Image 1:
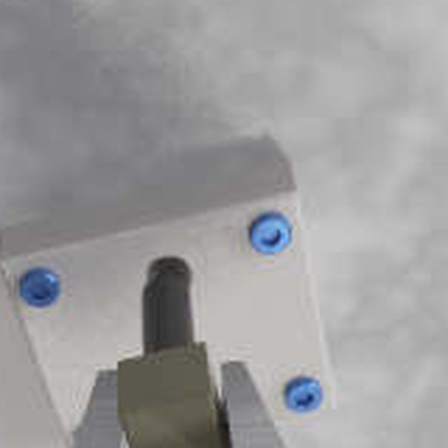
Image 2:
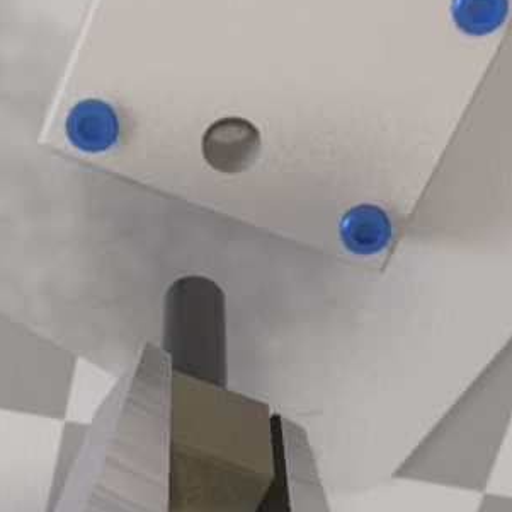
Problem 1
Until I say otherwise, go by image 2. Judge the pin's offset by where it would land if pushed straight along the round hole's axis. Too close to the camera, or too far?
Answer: Too far.
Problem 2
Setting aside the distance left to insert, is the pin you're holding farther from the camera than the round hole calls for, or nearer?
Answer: Farther
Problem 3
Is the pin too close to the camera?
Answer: No.
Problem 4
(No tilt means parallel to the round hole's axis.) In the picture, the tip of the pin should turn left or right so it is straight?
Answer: left
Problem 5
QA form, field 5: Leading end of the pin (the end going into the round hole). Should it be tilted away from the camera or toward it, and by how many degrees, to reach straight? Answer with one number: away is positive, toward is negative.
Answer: 2°
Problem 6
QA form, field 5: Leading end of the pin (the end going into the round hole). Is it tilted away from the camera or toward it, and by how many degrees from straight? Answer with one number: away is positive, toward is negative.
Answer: -2°
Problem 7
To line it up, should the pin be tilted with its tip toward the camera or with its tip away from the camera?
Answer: Tilt it 2° with its tip away from the camera.
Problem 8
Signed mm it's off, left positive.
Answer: 6.1 mm
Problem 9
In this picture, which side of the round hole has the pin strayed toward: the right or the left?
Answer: It has strayed toward the left.
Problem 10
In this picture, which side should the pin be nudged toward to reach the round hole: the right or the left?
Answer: It should be nudged toward the right.
